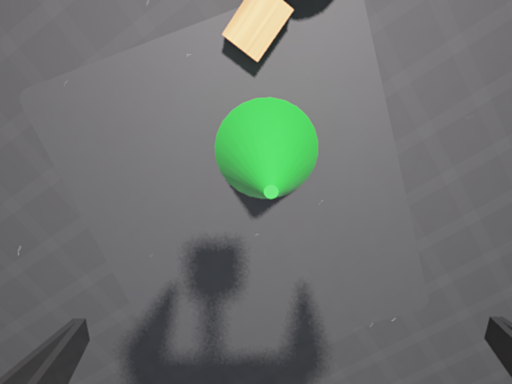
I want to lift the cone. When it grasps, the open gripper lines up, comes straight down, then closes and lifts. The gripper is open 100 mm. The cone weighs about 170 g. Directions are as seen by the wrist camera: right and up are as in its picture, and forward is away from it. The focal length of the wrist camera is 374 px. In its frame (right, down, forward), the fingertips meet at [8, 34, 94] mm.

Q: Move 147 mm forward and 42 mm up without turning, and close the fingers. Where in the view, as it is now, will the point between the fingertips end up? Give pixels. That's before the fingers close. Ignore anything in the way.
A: [268, 180]

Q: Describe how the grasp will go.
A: It's held firmly, and lifts cleanly.

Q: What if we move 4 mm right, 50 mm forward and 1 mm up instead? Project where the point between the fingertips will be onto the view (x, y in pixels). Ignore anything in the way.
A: [286, 279]

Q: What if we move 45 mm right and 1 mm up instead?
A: [467, 323]
